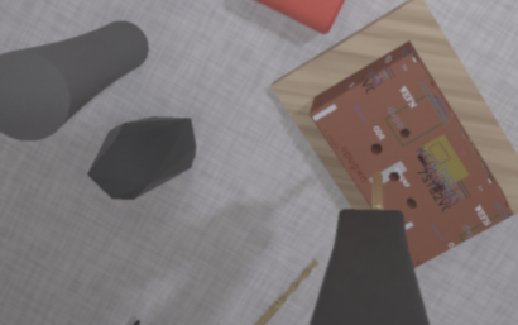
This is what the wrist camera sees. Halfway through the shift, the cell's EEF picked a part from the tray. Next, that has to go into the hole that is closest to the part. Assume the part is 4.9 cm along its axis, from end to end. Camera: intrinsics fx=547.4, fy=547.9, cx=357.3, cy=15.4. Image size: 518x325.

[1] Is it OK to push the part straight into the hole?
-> Yes. It's lined up and straight, so push it straight in.
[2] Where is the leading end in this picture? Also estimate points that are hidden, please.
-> (377, 175)
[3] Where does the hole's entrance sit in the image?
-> (376, 149)
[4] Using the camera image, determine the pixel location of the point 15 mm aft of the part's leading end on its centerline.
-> (377, 199)
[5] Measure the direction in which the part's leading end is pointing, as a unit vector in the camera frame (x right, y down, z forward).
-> [0.03, -0.17, 0.98]
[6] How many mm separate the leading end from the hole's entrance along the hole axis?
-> 21 mm
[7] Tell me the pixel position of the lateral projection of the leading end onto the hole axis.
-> (376, 175)
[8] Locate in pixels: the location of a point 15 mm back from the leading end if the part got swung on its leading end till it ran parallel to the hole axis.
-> (377, 199)
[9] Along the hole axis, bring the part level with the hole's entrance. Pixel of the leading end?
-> (377, 149)
